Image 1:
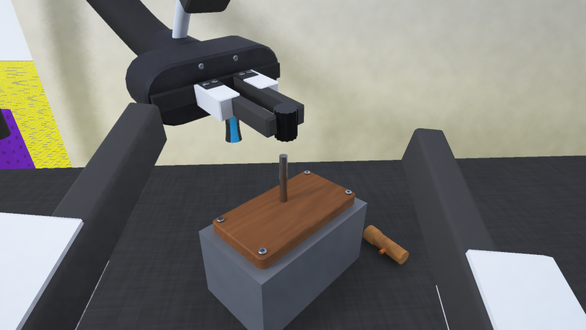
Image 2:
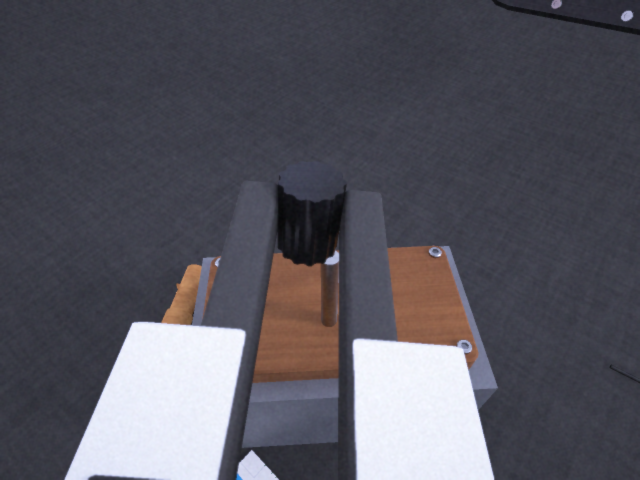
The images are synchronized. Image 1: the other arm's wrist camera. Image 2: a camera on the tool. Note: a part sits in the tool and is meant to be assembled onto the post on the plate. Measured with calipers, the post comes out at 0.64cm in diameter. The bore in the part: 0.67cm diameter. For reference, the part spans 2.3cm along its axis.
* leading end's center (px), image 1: (285, 135)
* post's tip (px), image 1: (283, 155)
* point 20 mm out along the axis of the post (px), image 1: (283, 131)
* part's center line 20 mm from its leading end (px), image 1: (285, 112)
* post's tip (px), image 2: (330, 256)
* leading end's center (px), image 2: (307, 244)
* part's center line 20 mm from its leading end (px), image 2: (311, 190)
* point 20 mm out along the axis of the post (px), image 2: (331, 213)
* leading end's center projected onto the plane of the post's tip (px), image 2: (308, 269)
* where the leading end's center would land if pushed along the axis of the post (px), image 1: (285, 150)
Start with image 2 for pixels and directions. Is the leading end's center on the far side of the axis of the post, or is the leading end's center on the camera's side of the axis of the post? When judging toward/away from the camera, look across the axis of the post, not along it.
camera's side
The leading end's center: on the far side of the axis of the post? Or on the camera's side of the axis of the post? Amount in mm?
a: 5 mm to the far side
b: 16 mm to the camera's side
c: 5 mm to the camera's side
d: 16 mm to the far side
c
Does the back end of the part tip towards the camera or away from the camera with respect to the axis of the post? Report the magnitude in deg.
away, 4°
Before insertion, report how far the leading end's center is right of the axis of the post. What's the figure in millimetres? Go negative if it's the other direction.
-7
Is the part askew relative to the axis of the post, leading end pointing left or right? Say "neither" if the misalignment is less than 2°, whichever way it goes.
left
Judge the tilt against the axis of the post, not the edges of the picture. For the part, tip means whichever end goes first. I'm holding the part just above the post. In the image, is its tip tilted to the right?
No
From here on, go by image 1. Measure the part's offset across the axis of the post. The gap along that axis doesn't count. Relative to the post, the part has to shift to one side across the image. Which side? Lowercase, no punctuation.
left
